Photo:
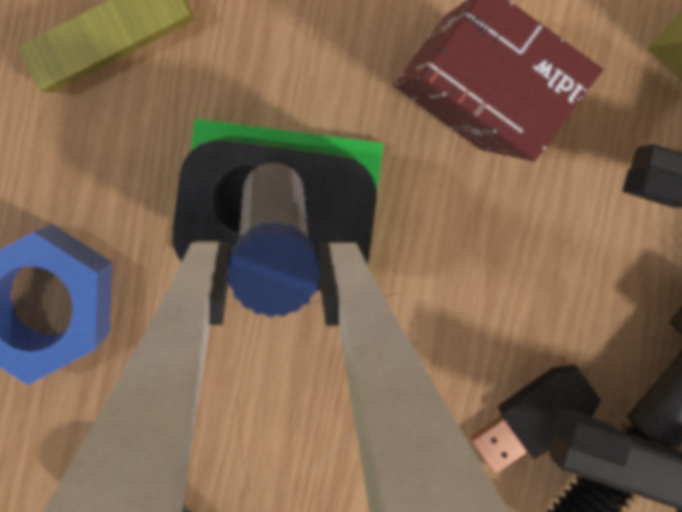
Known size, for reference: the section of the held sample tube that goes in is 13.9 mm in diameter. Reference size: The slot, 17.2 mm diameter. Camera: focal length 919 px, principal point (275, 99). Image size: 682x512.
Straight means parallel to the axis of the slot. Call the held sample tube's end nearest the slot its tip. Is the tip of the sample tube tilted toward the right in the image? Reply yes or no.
no
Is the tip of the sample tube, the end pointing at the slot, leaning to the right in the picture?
No
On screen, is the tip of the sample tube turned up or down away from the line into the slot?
up
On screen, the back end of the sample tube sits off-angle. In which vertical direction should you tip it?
Up
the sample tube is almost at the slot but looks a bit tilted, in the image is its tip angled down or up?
its tip is angled up.
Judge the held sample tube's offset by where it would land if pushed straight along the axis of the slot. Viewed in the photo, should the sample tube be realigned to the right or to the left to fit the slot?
Left
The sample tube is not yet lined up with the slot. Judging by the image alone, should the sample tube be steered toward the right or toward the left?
Toward the left
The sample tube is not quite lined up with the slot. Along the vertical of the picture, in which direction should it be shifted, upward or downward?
Downward
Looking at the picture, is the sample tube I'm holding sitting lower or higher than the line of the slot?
higher
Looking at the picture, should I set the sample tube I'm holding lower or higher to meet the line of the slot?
lower
